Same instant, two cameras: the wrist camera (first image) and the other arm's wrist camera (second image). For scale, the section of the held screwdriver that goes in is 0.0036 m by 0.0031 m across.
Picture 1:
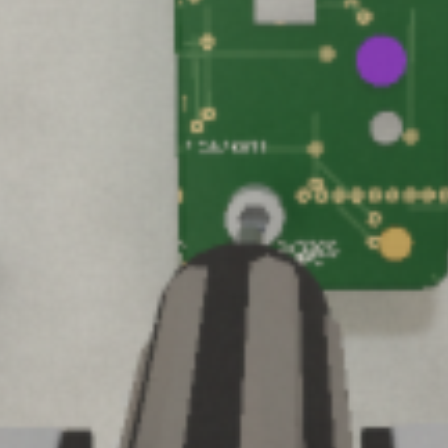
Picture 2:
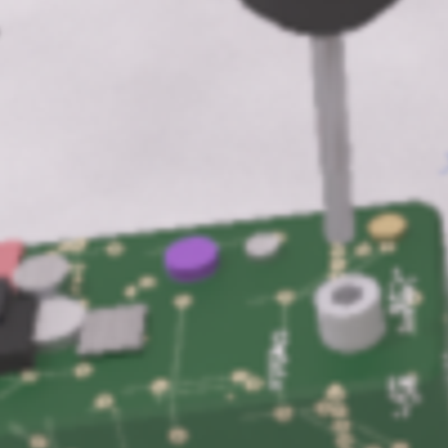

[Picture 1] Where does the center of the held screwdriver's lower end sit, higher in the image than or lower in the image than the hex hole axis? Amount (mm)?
lower, 0.6 mm
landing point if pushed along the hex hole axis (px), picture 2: (351, 297)
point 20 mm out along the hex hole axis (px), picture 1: (252, 251)
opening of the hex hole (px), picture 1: (254, 219)
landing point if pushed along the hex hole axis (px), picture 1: (250, 223)
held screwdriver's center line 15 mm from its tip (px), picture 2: (332, 125)
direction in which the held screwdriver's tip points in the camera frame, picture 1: [0.01, -0.31, 0.95]
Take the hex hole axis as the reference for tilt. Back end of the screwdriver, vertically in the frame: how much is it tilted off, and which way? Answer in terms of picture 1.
5°, down
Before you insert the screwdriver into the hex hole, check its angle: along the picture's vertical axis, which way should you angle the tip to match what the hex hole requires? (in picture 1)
Down
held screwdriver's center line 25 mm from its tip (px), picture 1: (245, 301)
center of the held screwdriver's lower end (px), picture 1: (249, 237)
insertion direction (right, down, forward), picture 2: [0.05, 0.83, 0.56]
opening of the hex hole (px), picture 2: (346, 295)
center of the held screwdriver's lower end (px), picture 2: (340, 236)
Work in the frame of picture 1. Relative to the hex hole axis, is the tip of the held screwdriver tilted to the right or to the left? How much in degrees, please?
0°
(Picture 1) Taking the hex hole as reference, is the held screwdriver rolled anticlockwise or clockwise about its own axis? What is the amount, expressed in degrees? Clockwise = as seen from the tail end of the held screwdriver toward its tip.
Unclear from this view: probably between 29° clockwise and 6° anticlockwise. A closer look or another angle would help.
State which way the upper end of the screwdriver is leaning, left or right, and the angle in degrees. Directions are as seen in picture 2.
Right, 5 degrees
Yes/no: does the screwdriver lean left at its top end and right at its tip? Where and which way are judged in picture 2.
no
